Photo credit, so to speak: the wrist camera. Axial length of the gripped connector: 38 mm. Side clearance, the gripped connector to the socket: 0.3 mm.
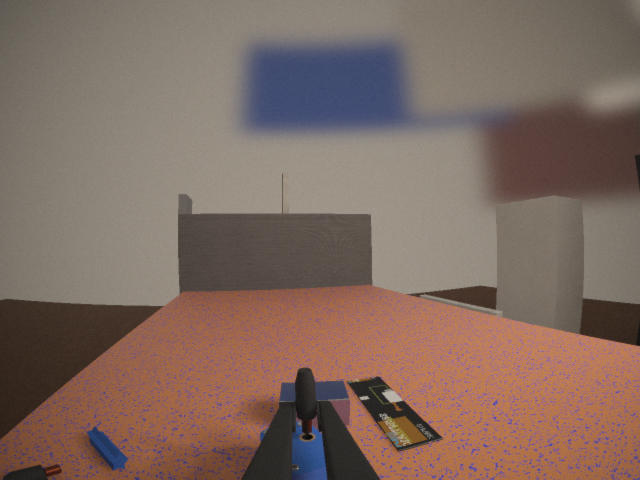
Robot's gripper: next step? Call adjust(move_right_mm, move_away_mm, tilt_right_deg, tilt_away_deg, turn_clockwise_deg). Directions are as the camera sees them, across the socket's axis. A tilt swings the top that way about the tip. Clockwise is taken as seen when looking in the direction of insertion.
adjust(0.0, 0.0, 0, 0, 0)
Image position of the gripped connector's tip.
x=307, y=432
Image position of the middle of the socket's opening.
x=307, y=437
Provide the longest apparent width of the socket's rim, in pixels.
11 px
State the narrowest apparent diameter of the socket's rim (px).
6 px
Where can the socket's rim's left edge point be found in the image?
x=301, y=437
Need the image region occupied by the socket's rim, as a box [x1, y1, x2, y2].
[301, 434, 313, 440]
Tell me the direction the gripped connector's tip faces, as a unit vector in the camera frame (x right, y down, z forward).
[0.02, 1.00, -0.03]
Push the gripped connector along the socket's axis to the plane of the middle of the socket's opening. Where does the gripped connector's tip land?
x=307, y=437
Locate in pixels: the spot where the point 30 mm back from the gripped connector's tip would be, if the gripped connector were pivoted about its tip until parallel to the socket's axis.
x=305, y=384
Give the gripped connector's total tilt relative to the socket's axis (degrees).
0°
